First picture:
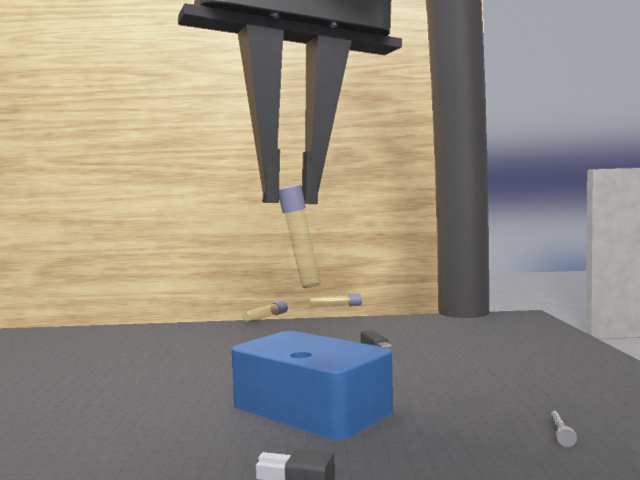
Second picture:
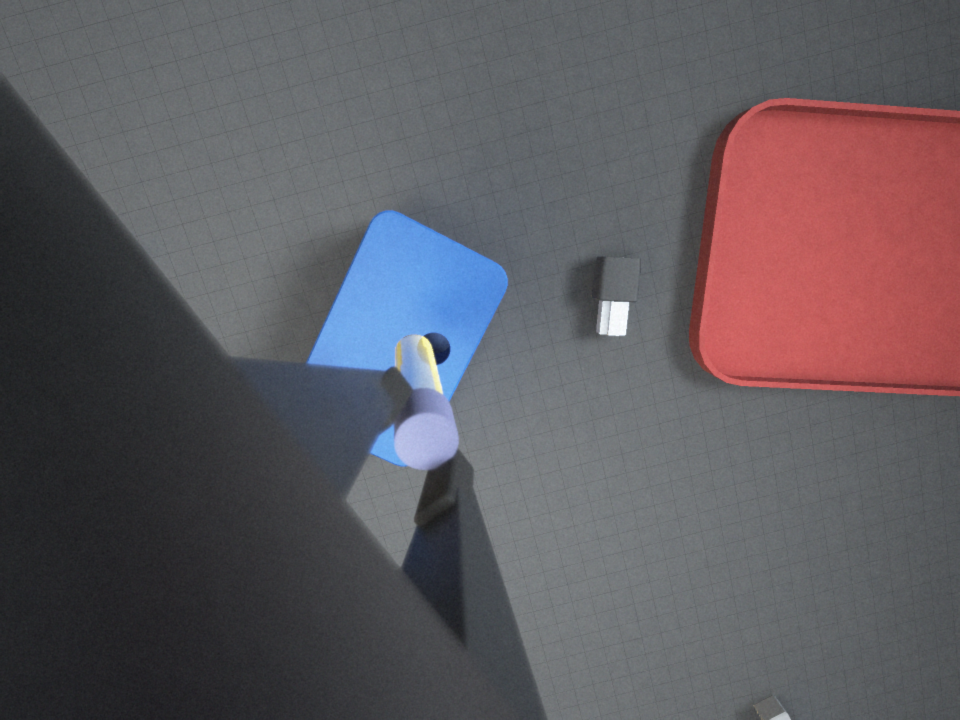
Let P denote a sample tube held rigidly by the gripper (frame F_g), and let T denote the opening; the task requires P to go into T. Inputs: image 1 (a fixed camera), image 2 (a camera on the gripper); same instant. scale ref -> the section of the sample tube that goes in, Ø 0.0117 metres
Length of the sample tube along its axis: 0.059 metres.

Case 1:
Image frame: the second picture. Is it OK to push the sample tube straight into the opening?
No. Tilt the sample tube's rear end 7° to the left and 9° toward the top of the picture, pivoting on its tip. Move the sample tube 0.4 cm to the right and 0.7 cm toward the bottom of the picture. Then push it straight in.
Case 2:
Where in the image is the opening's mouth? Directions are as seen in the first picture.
(300, 355)
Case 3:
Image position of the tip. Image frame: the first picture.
(311, 285)
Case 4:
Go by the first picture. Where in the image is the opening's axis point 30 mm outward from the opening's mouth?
(299, 305)
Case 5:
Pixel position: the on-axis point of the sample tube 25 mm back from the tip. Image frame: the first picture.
(302, 244)
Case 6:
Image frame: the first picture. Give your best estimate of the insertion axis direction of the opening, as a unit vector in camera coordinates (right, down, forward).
[0.03, 1.00, 0.08]
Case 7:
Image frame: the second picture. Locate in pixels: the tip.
(413, 351)
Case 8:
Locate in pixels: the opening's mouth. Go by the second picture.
(433, 349)
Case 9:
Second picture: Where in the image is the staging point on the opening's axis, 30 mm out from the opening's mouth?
(429, 364)
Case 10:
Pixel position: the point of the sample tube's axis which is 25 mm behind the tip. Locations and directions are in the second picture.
(418, 381)
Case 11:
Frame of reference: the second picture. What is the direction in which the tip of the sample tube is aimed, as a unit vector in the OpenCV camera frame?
[-0.16, -0.36, 0.92]
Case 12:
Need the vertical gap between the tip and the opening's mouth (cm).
4.1
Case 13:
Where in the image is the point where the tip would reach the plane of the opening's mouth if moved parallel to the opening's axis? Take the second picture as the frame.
(421, 331)
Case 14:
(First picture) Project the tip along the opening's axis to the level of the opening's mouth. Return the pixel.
(313, 353)
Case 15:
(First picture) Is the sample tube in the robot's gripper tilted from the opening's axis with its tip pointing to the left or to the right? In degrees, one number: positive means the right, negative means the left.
11
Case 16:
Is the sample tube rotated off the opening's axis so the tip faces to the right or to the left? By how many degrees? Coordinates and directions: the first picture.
11° right
